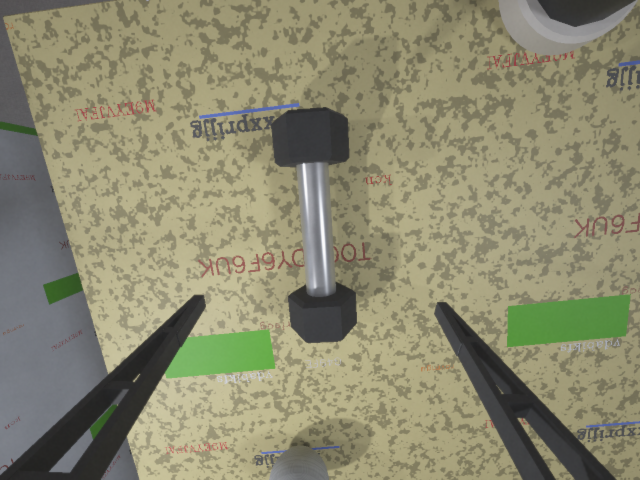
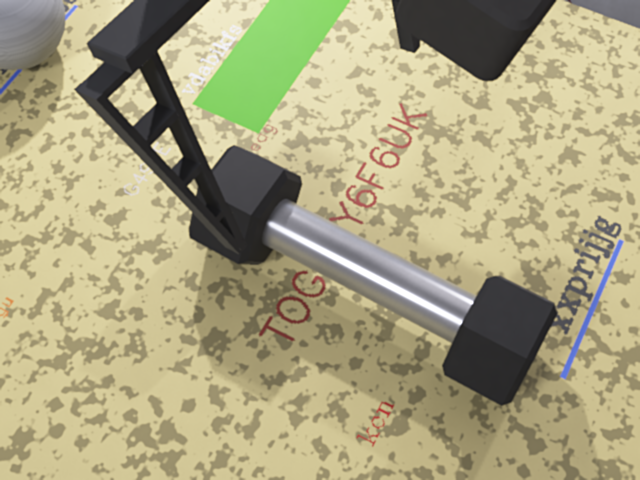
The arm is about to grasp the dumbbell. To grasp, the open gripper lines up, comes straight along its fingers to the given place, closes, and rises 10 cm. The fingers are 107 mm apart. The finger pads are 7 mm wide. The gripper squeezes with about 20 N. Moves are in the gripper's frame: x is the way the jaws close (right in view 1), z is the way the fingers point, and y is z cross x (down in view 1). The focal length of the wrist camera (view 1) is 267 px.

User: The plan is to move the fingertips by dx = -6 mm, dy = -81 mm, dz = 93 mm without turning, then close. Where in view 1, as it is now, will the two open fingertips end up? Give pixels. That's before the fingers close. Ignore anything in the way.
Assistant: (233, 108) and (399, 112)

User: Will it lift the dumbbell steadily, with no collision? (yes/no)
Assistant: no

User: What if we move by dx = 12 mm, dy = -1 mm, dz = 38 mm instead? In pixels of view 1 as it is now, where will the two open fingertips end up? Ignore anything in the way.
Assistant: (251, 258) and (433, 264)

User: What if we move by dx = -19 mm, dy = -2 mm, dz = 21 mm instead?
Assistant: (184, 270) and (385, 277)

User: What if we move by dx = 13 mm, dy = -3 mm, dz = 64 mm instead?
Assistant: (261, 236) and (420, 241)

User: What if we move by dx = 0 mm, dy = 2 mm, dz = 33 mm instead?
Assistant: (228, 266) and (413, 272)

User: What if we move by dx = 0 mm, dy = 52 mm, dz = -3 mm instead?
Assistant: (218, 379) and (416, 386)

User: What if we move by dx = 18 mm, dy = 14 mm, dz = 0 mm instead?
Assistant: (247, 324) and (467, 331)

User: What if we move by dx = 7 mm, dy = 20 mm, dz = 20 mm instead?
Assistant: (236, 306) and (426, 312)

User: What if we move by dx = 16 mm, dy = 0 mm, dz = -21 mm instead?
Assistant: (223, 335) and (494, 343)
